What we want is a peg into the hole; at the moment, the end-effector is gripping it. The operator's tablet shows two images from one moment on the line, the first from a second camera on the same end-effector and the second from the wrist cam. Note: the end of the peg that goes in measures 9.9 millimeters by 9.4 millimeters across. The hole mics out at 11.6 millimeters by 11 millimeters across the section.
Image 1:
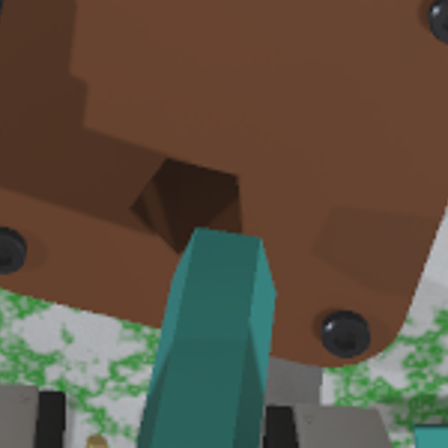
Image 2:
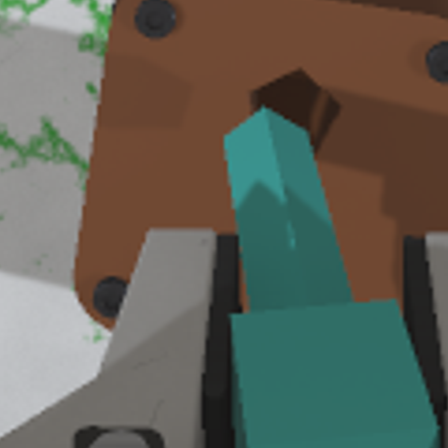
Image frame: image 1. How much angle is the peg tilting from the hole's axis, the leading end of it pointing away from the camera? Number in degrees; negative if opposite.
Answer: 3
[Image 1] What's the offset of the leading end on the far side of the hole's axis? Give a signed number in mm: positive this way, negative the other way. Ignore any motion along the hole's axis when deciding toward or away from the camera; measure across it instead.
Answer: 0.6
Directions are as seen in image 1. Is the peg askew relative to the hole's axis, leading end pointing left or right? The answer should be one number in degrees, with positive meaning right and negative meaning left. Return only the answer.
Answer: 6
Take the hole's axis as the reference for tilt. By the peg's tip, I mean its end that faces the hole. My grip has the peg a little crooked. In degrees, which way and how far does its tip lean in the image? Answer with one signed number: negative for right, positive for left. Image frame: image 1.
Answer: -6°
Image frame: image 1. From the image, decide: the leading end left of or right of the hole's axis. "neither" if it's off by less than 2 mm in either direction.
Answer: right
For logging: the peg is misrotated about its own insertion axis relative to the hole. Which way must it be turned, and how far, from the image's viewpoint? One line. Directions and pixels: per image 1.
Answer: clockwise 10 degrees
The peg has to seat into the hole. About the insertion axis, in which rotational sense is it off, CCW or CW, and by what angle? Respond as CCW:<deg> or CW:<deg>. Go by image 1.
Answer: CCW:10
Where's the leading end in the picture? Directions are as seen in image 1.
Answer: [225, 270]
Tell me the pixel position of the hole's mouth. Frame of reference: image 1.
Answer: [190, 208]
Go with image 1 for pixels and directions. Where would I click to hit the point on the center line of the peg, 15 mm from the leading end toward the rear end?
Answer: [207, 378]
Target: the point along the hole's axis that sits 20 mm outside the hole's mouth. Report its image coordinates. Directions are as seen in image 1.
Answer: [187, 352]
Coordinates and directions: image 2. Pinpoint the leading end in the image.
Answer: [265, 147]
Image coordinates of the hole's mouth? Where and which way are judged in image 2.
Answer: [292, 114]
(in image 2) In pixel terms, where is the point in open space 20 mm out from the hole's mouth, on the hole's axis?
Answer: [298, 206]
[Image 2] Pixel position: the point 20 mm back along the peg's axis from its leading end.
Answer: [289, 258]
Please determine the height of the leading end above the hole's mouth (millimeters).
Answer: 8.4
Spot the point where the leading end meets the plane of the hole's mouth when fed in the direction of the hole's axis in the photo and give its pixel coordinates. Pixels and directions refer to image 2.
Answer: [264, 111]
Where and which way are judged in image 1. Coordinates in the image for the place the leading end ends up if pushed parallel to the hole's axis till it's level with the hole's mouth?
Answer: [224, 214]
